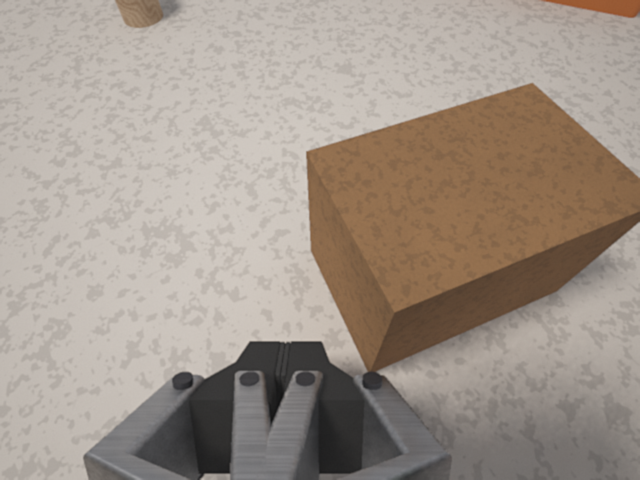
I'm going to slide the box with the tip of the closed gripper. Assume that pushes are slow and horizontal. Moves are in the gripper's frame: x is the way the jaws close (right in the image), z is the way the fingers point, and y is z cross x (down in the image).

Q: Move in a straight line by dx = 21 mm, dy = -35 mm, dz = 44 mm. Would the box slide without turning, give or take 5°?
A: No.
